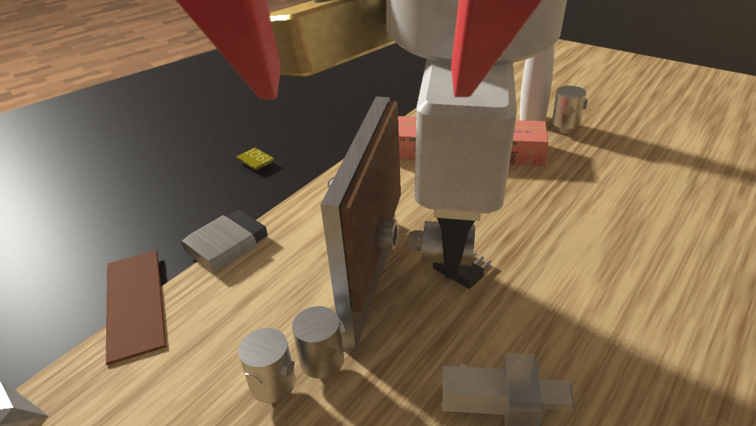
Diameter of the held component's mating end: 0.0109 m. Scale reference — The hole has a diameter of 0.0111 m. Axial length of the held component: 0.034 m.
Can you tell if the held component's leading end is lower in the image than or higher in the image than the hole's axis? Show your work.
Leading end at (408, 239), hole at (395, 235)
Gap along the axis ≈ 5.2 mm
Pushed straight in, it lands at (399, 238)
Its miss has a component of 3.0 px toward the bottom of the picture
Scale that way ≈ 1.92 px/mm
Offset = 3.0 / 1.92 = 1.6 mm
Final answer: Lower

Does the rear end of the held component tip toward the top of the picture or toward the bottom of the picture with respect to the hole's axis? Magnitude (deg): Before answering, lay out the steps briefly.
Leading end at (408, 239)
30 mm back along its center line: (465, 244)
If it were straight, that would be at (465, 246)
The difference has a component of 1.2 px toward the top of the picture
At about 1.92 px/mm, that's 1.2 / 1.92 = 0.6 mm
Its rear end leans asin(0.6 / 30) = 1° that way, so its leading end points toward the bottom of the picture
Final answer: 1 degree up

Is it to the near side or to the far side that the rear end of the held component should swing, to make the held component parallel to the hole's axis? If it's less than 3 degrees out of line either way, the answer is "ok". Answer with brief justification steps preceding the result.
If it were straight, the held component would be seen about 81° from end-on
It's seen about 86° from end-on
Its rear end leans 86 - 81 = 5° to the far side, so its leading end points to the near side
Final answer: Near side
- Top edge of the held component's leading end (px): (409, 232)
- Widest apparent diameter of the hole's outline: 22 px
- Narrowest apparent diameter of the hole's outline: 4 px
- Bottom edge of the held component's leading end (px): (408, 247)
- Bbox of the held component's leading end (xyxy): [407, 232, 409, 247]
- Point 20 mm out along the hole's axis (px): (434, 239)
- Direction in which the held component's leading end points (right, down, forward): [-0.99, -0.08, 0.13]
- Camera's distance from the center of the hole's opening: 29.0 cm
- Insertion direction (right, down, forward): [-0.97, -0.10, 0.21]
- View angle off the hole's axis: 80 degrees
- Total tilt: 5 degrees
